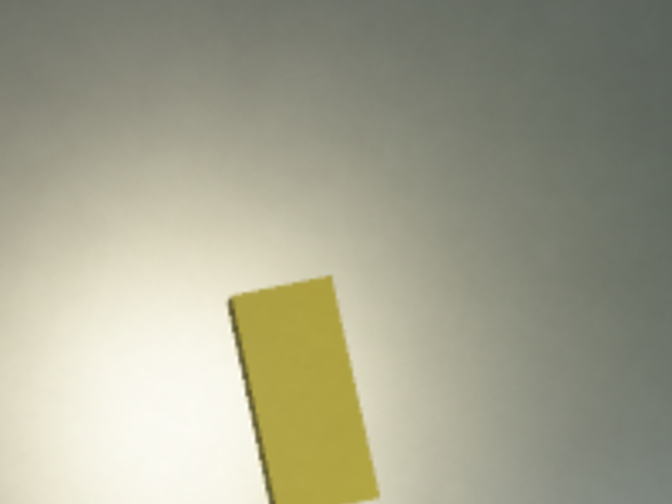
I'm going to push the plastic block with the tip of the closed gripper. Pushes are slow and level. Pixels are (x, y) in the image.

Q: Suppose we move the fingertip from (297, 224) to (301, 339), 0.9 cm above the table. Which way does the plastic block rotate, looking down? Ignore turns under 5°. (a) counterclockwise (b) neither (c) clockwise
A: b
